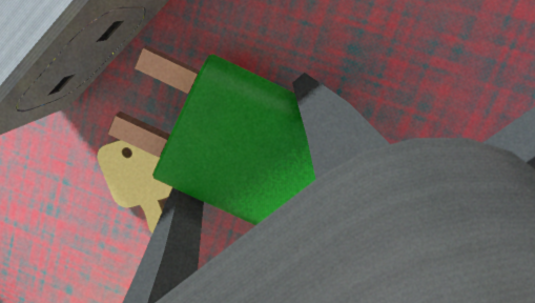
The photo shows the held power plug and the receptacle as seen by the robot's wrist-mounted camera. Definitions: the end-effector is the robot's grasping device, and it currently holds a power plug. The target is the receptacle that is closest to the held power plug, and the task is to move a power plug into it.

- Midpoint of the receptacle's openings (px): (85, 58)
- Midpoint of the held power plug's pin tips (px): (125, 89)
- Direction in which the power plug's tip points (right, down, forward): [-0.90, -0.43, -0.05]
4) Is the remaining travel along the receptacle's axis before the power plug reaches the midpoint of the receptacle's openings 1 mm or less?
No
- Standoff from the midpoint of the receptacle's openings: 13.0 mm
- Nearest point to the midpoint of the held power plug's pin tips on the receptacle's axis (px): (117, 93)
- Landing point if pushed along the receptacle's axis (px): (95, 56)
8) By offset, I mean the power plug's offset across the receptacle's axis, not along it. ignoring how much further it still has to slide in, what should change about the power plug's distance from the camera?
make it closer
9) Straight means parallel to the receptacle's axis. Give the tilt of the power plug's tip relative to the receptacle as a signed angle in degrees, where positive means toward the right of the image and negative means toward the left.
-22°
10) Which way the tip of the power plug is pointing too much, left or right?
It points too much to the left.
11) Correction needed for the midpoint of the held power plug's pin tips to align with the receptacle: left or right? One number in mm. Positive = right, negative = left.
-2.4
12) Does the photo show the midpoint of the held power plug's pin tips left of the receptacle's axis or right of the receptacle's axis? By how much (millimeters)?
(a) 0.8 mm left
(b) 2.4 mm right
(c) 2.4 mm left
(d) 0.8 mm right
b
